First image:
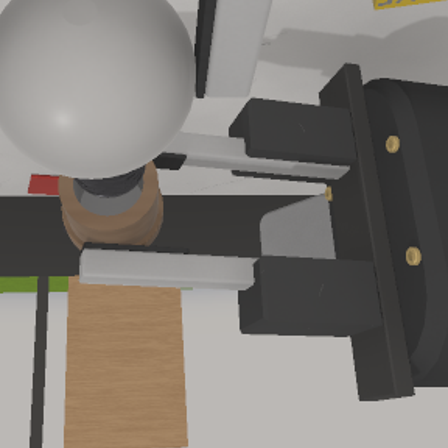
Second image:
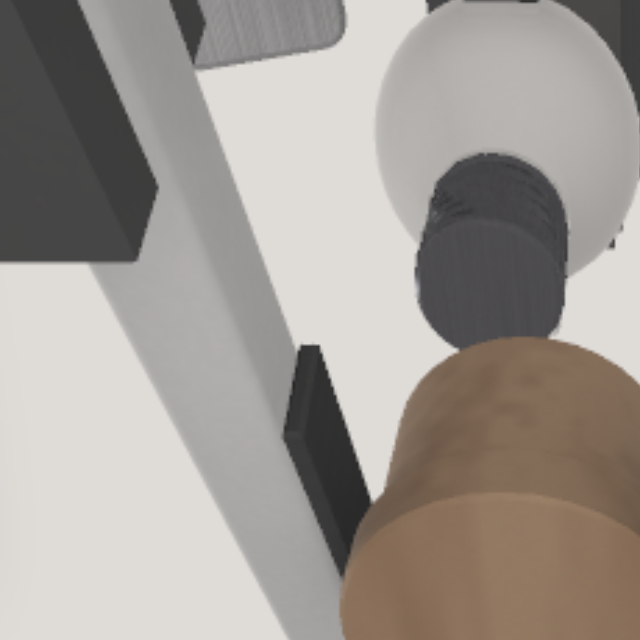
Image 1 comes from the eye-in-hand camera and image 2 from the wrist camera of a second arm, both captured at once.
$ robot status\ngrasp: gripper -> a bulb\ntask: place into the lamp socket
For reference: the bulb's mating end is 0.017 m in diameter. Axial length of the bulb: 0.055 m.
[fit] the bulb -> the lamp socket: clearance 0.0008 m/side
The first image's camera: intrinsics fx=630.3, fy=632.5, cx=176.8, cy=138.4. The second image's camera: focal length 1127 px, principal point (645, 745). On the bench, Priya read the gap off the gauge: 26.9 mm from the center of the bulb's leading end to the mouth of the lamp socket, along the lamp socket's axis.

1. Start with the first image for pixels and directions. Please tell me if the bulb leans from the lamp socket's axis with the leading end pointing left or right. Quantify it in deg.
right, 1°

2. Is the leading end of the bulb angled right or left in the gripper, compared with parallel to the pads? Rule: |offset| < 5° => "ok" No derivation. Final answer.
ok

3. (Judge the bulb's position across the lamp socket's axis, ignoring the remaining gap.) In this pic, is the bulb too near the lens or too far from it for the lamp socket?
Too near

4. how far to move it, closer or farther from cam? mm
farther, 6.9 mm

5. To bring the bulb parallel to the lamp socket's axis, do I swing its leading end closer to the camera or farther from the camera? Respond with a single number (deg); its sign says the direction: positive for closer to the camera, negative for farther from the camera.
1

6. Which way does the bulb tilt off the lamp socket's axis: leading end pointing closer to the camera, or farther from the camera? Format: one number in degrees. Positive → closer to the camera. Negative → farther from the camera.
-1
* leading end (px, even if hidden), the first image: (109, 163)
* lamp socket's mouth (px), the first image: (108, 182)
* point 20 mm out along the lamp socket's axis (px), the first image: (102, 149)
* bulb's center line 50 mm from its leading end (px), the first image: (84, 32)
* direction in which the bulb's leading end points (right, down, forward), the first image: [-0.02, 0.43, 0.90]
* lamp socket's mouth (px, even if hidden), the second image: (535, 460)
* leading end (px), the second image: (489, 294)
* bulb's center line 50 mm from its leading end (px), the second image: (515, 110)
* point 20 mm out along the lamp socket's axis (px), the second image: (546, 347)
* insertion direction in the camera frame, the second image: [0.00, 0.77, -0.63]
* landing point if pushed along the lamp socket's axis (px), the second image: (464, 441)
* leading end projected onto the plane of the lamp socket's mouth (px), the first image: (116, 206)

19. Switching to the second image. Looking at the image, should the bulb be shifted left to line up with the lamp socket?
No
